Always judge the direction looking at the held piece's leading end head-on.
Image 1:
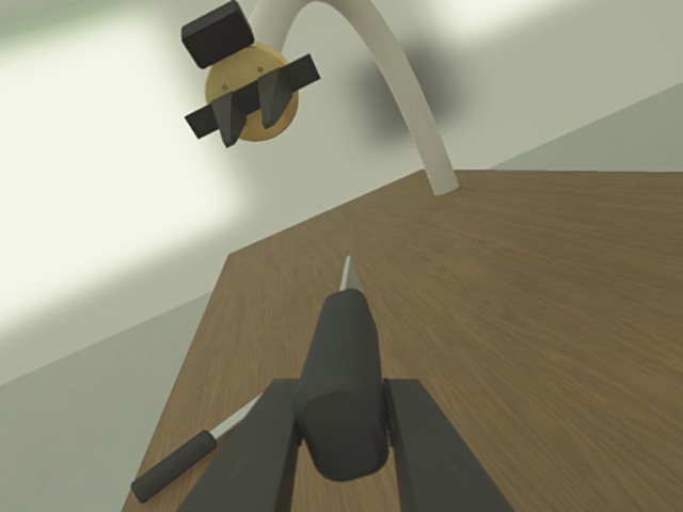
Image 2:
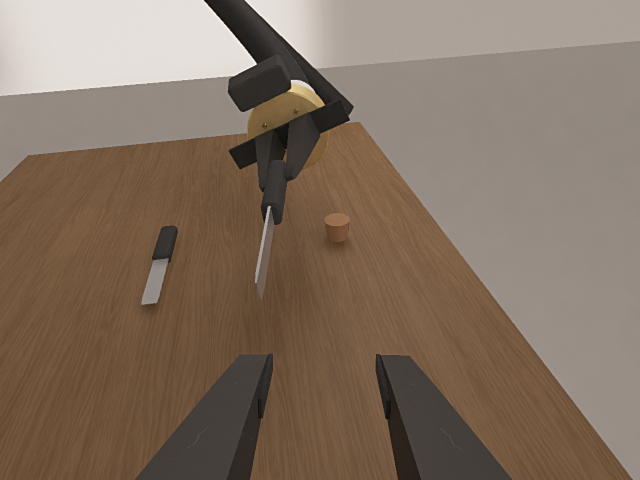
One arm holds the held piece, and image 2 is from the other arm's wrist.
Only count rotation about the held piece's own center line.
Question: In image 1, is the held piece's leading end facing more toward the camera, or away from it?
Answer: Away
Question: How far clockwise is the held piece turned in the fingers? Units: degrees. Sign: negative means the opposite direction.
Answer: 20
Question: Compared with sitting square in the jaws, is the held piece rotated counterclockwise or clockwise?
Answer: Clockwise
